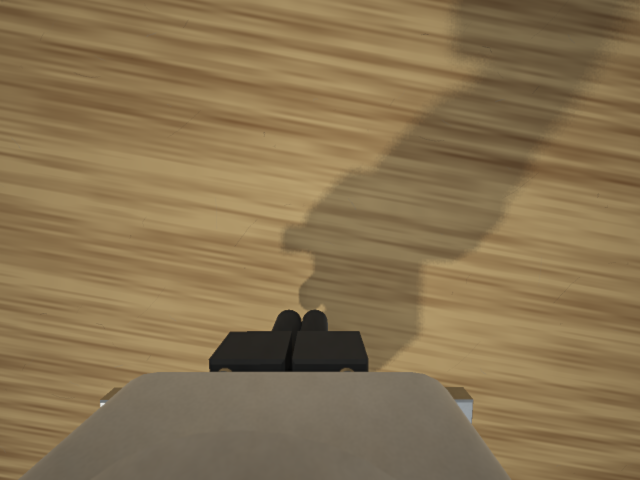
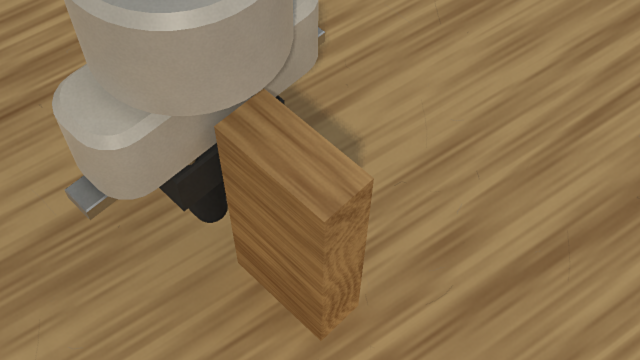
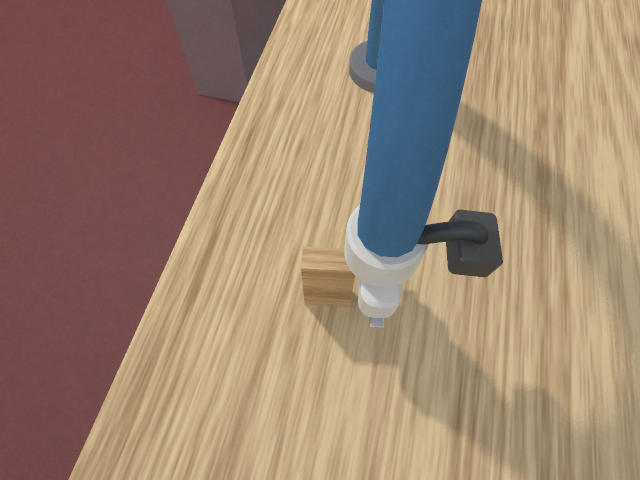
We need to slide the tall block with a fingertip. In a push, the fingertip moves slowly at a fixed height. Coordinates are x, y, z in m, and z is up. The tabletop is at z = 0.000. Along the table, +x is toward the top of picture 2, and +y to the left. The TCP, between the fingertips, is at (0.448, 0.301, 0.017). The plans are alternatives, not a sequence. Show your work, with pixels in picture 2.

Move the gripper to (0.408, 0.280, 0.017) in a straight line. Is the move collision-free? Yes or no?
Path of the gripper's tip: (219, 194) to (267, 287)
Height above the table: 0.017 m to 0.017 m
After 0.004 m, the body of the gripper hits the tall block at (264, 94).
Answer: No

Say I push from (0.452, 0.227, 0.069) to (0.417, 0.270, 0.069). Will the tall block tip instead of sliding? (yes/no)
Center of mass: (295, 227)
Path: (421, 110) to (292, 196)
The push is 0.069 m up, and the edge of the base is 0.010 m past the center of mass.
Tipping takes table friction over about 0.1, and most tables have more.
Answer: yes

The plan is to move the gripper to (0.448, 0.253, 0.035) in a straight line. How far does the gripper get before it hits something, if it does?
Path of the gripper's tip: (219, 194) to (341, 171)
Height above the table: 0.017 m to 0.035 m
After 0.006 m, the body of the gripper hits the tall block at (264, 89).
Answer: About 0.006 m
